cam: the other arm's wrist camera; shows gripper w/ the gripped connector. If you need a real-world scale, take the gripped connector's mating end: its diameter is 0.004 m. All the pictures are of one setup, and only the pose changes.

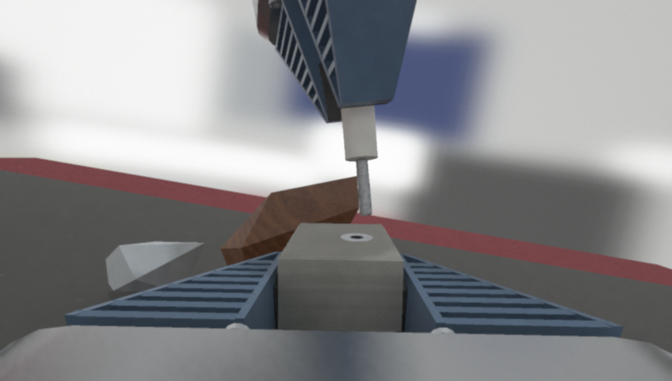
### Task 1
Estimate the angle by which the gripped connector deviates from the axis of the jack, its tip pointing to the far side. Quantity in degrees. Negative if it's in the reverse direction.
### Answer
-10

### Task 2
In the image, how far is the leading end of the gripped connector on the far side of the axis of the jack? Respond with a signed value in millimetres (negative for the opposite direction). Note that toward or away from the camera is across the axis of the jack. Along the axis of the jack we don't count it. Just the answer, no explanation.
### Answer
+1.1

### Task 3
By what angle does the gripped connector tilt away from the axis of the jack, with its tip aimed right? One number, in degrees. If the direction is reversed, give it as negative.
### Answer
+6

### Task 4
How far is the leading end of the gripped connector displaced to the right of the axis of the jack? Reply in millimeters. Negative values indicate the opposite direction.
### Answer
+2.8

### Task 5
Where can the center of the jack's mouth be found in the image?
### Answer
[356, 237]

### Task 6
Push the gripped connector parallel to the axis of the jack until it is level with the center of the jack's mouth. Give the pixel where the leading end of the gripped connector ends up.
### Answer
[365, 236]

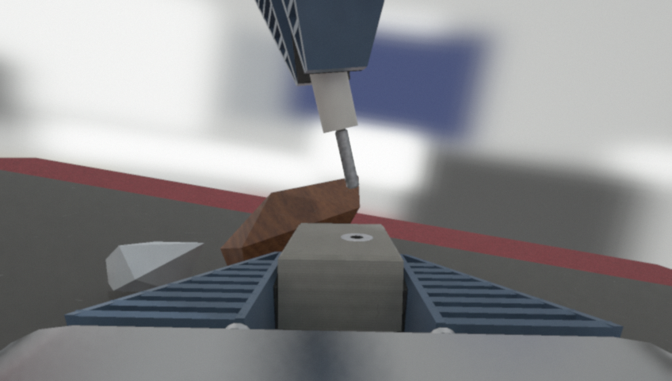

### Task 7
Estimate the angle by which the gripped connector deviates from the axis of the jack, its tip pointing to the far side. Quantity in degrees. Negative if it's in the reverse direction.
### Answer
+5

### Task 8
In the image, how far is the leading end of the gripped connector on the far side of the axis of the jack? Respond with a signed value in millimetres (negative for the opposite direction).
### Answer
-0.6

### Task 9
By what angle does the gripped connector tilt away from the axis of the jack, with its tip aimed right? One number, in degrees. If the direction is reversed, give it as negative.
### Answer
+13

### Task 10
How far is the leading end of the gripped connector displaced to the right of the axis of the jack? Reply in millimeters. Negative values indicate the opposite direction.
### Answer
-1.3

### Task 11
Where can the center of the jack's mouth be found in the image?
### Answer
[356, 237]

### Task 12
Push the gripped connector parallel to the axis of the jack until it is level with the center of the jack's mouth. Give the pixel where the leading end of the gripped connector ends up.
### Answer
[352, 237]

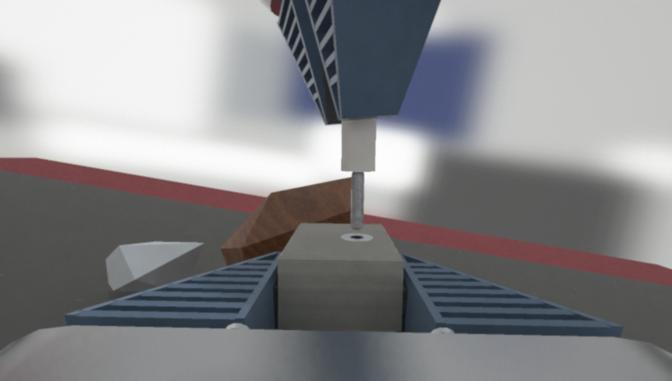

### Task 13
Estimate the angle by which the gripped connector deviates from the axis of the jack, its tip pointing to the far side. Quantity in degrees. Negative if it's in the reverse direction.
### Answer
0

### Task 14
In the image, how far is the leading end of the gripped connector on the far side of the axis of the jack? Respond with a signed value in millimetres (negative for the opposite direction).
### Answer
0.0

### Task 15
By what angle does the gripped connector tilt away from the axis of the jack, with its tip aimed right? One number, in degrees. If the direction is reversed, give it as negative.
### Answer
0

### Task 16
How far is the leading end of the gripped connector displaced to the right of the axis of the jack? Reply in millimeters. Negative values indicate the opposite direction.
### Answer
0.0

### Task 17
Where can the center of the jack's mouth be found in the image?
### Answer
[356, 237]

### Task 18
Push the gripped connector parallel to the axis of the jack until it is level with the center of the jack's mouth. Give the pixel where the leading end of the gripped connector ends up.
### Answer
[356, 237]

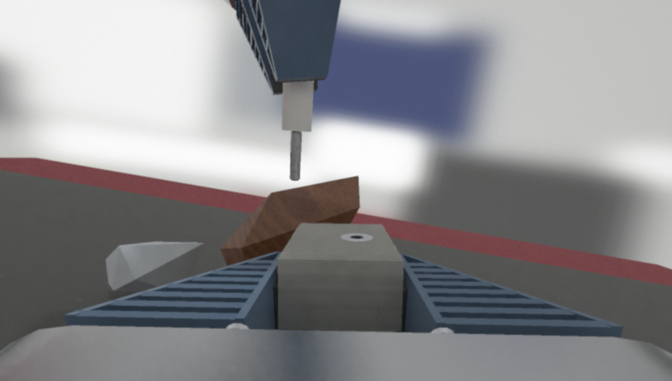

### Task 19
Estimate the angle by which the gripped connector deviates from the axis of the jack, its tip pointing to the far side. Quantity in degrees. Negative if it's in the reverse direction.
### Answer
+5

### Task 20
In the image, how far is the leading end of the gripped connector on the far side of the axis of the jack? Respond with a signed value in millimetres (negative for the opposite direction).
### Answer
+20.9

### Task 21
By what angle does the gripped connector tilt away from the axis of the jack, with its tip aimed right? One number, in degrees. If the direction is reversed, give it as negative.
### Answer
-3

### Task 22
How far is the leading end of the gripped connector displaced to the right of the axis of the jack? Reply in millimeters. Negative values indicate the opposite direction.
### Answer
-21.3

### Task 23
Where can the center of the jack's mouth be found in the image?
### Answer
[356, 237]

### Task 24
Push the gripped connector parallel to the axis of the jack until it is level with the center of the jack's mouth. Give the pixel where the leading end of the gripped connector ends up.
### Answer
[294, 223]

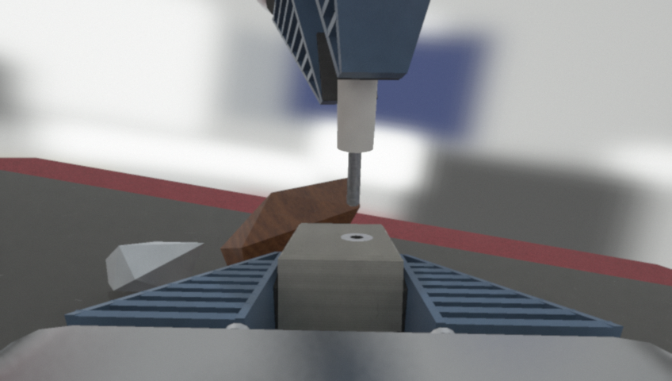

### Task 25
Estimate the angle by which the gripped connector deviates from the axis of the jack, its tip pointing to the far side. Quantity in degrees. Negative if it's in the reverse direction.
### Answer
+16

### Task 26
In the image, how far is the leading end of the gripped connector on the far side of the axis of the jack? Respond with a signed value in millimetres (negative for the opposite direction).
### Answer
-0.4

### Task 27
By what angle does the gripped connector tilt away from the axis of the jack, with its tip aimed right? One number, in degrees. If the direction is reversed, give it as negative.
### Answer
-1

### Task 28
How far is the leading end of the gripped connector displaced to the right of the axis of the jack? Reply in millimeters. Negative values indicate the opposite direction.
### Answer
-1.3

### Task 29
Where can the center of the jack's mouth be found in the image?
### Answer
[356, 237]

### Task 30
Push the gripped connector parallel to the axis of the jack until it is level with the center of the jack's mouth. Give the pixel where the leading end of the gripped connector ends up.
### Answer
[352, 237]

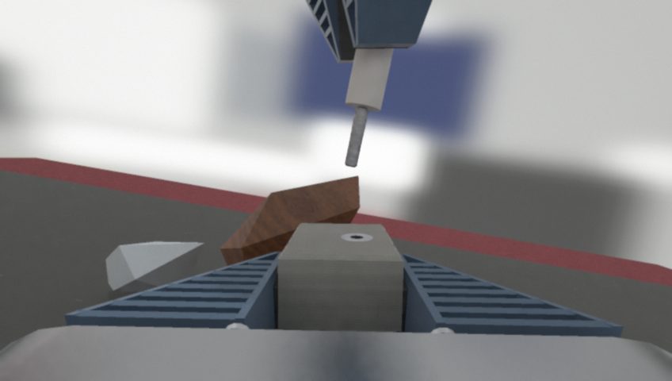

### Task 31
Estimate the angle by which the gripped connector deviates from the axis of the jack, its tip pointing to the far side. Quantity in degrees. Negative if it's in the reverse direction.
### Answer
0

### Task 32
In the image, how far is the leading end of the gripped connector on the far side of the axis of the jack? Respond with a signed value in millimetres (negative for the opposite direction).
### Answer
-1.7

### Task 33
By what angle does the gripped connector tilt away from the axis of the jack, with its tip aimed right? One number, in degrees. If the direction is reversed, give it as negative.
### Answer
-11

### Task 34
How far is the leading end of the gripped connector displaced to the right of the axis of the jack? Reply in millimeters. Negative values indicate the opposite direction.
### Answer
-2.4

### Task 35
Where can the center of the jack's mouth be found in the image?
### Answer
[356, 237]

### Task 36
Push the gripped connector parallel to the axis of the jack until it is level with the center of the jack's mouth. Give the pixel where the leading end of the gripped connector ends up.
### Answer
[349, 238]
